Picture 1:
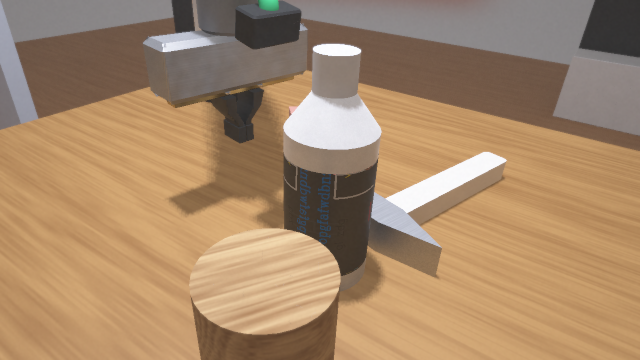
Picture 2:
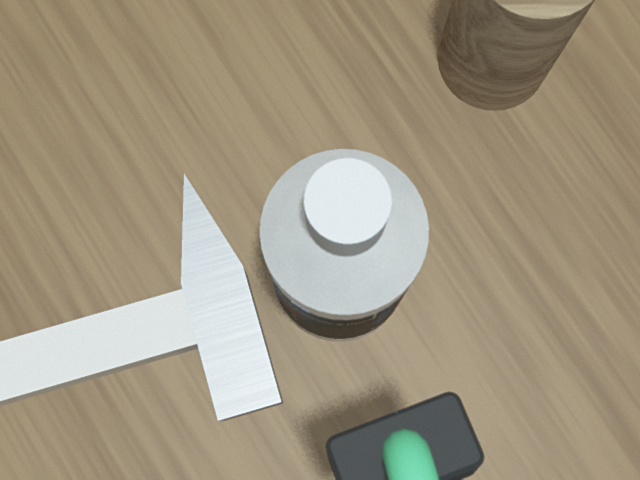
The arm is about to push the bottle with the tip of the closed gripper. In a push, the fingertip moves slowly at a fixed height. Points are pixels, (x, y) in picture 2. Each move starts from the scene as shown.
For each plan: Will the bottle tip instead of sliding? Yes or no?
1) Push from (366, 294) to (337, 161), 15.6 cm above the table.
Yes
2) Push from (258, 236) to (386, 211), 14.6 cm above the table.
Yes
